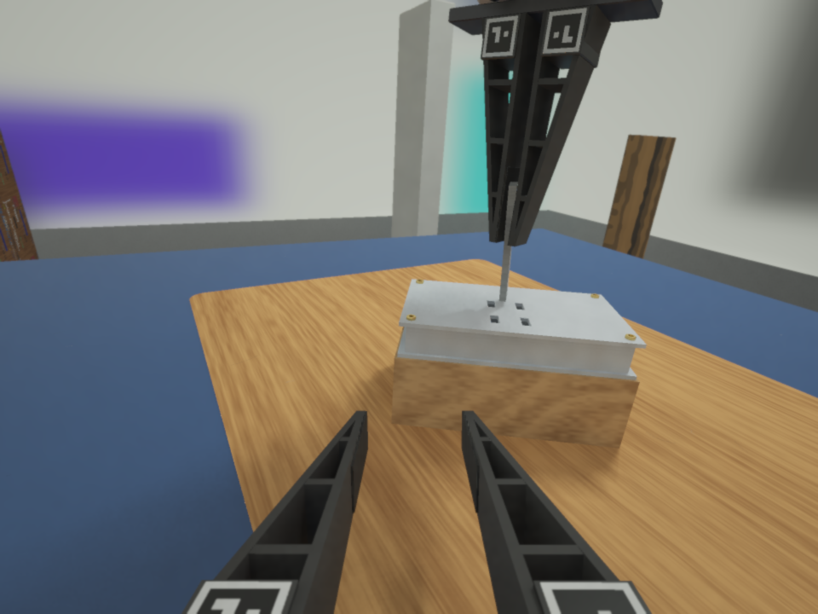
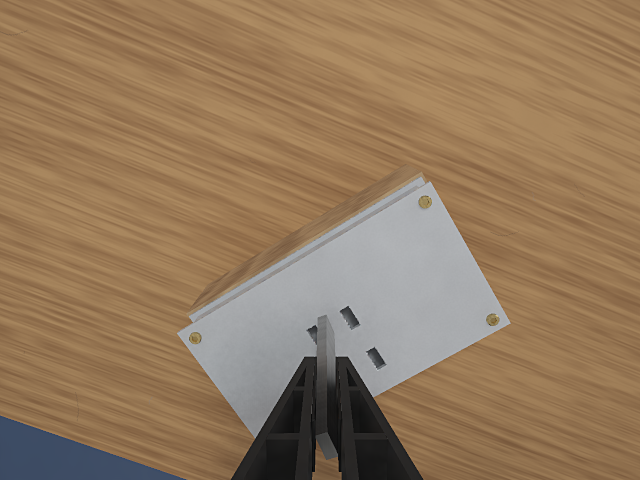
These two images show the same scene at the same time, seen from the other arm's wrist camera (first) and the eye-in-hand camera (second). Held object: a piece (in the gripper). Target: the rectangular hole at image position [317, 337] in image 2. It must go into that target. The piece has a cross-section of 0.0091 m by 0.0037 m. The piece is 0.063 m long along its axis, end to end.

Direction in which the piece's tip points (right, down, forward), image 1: [0.03, 0.88, 0.47]
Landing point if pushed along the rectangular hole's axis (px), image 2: [326, 322]
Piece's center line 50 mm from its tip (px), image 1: [511, 210]
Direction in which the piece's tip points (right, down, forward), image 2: [0.01, -0.36, 0.93]
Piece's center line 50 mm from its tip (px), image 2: [326, 412]
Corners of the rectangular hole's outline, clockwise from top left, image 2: [306, 330], [315, 325], [327, 343], [319, 348]
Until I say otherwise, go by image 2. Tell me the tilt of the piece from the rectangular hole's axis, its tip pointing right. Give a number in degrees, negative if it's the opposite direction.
0
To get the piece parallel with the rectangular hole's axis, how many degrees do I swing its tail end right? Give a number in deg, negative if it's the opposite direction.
0
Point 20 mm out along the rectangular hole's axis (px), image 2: [316, 360]
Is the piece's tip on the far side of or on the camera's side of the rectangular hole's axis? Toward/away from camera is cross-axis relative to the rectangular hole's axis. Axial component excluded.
Camera's side
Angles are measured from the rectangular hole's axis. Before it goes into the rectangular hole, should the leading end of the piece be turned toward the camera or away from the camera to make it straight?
away
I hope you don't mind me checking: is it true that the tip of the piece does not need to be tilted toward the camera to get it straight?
Yes
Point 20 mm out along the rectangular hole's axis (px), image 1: [496, 269]
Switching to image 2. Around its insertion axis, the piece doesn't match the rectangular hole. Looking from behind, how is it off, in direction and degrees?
Clockwise by 11°
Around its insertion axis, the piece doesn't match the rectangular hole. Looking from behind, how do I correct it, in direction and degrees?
Counter-clockwise by 11°
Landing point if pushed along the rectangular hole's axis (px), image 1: [502, 302]
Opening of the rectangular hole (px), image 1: [491, 303]
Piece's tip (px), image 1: [503, 297]
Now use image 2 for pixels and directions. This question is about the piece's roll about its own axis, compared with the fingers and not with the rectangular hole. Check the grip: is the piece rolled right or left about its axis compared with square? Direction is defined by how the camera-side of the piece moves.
Left
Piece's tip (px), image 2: [326, 325]
